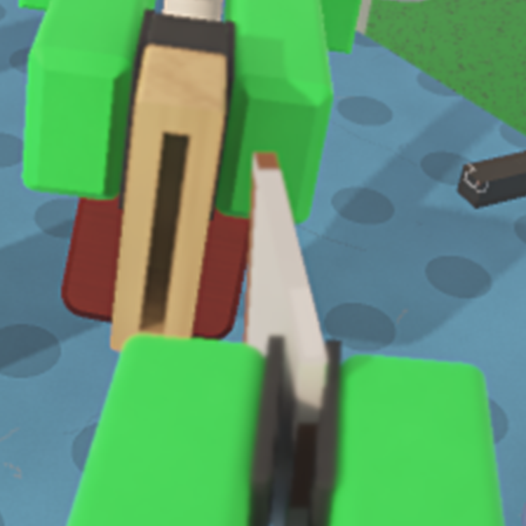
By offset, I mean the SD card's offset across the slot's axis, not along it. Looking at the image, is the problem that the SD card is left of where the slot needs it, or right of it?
It's right of it.

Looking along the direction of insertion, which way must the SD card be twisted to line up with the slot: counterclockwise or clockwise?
clockwise

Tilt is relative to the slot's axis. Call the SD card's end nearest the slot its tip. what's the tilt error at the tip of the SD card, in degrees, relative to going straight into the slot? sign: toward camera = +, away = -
+2°

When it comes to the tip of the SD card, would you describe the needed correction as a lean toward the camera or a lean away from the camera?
Away

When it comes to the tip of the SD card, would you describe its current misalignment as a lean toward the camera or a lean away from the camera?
Toward

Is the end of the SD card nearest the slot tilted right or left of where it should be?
left

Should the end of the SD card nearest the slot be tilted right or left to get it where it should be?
right
